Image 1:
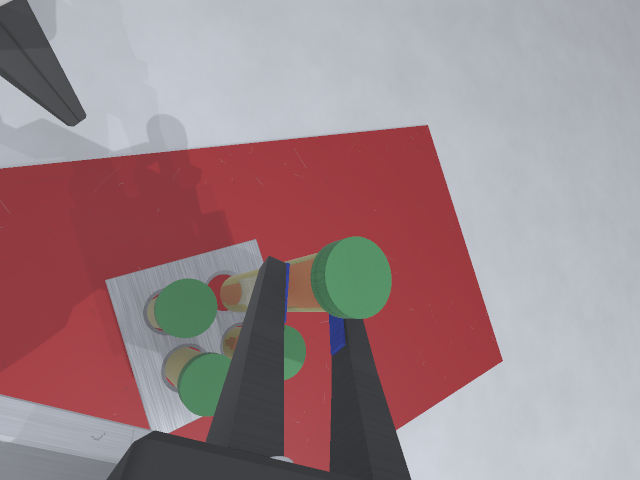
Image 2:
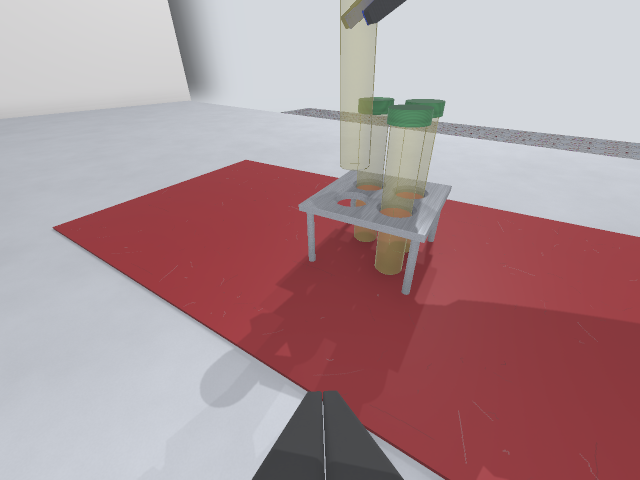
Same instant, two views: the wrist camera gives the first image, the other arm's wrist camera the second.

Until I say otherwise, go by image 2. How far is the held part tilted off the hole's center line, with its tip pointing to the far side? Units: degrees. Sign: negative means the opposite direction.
-2
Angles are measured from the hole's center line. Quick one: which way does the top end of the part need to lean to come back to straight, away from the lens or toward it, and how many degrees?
Toward the lens, 2°
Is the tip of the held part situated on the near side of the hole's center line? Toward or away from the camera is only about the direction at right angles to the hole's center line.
no
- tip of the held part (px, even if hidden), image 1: [238, 293]
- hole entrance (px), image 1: [225, 292]
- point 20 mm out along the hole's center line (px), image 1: [235, 289]
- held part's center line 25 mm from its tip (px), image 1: [255, 291]
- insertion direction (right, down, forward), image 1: [-0.47, 0.18, 0.86]
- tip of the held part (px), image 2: [354, 166]
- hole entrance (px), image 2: [351, 198]
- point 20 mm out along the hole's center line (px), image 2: [353, 170]
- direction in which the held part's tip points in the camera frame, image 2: [0.03, 0.87, 0.49]
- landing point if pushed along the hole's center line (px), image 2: [353, 197]
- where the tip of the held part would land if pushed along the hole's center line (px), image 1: [227, 295]
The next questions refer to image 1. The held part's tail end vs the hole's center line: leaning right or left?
right
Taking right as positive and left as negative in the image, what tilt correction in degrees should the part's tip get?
3°
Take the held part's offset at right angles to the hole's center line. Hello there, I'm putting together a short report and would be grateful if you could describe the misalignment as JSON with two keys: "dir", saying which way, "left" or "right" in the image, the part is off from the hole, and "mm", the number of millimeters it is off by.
{"dir": "right", "mm": 1.0}
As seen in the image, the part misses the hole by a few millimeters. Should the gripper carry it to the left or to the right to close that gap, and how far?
To the left, 1.0 mm
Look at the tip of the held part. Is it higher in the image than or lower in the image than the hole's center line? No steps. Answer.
lower
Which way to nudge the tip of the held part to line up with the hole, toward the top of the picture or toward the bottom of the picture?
up
